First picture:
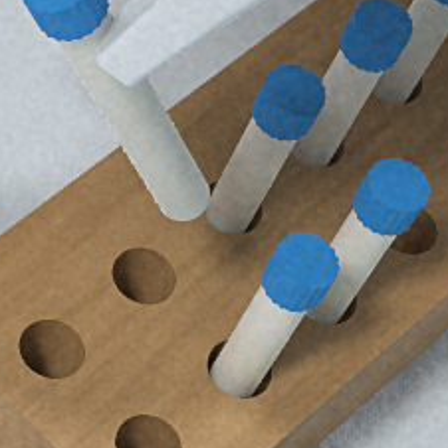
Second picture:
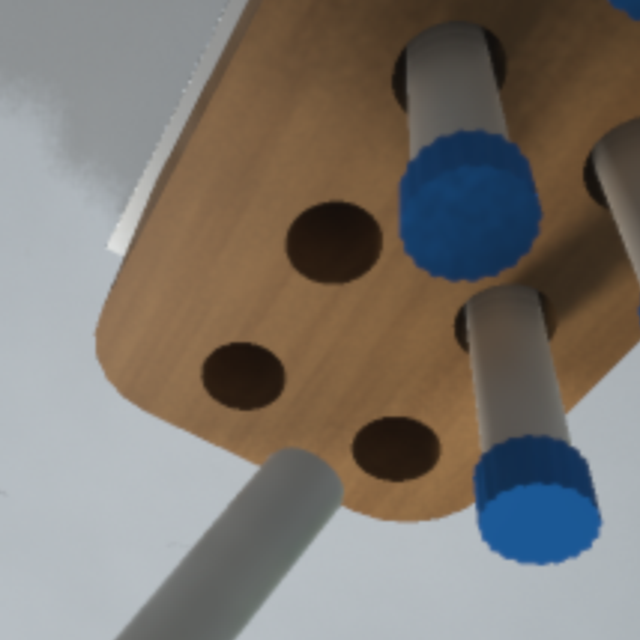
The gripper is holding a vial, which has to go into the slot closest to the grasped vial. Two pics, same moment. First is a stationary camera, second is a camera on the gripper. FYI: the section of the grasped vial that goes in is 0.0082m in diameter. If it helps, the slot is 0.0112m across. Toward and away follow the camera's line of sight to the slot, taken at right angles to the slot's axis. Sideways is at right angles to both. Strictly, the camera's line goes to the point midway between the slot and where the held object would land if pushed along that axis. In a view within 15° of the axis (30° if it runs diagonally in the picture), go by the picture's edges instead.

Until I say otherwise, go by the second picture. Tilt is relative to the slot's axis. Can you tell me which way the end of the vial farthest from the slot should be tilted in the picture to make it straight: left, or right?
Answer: Right
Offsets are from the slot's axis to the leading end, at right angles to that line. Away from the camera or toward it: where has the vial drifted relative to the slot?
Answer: Away from it
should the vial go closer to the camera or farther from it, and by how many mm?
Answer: closer to the camera, 7 mm
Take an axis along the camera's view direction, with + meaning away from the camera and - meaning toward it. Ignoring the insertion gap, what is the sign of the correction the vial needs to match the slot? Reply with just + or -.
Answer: -
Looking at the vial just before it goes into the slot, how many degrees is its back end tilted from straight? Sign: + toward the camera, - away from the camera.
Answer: -15°
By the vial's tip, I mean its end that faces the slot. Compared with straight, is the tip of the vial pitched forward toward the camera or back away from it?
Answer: The tip is pitched forward toward the camera.
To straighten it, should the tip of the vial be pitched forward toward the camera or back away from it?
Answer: The tip should be pitched back away from the camera.
